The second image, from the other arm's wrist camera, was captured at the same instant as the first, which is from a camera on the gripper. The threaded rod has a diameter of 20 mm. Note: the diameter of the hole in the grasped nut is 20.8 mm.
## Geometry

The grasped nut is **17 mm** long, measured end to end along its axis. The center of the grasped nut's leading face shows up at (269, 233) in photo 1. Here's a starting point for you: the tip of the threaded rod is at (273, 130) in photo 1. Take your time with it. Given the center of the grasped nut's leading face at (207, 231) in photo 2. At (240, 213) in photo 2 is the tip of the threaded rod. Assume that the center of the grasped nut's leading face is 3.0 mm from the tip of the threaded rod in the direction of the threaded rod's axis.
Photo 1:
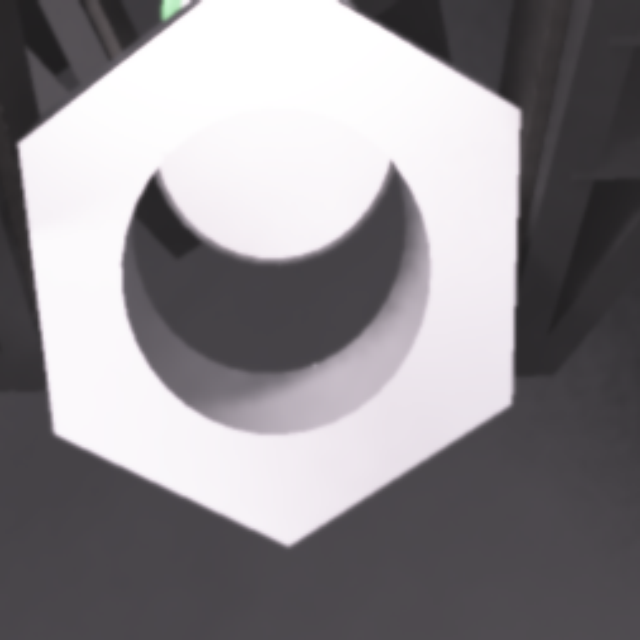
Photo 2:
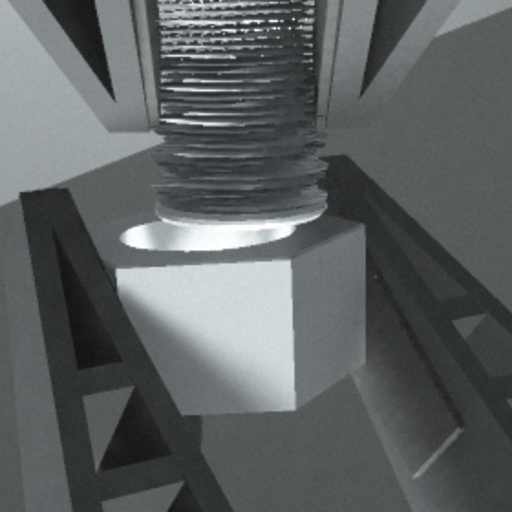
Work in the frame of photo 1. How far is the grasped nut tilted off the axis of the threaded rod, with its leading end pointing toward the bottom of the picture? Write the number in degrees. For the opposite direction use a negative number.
1
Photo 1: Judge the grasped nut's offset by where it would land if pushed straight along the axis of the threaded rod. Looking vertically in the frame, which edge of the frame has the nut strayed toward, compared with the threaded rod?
The bottom edge
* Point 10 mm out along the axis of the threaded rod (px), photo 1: (274, 152)
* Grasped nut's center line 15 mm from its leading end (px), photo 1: (275, 273)
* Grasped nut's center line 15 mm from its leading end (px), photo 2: (215, 354)
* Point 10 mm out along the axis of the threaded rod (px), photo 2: (241, 301)
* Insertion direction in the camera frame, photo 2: [-0.02, -0.90, -0.44]
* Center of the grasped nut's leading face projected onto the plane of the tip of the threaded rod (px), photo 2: (206, 205)
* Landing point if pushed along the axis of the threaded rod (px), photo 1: (268, 225)
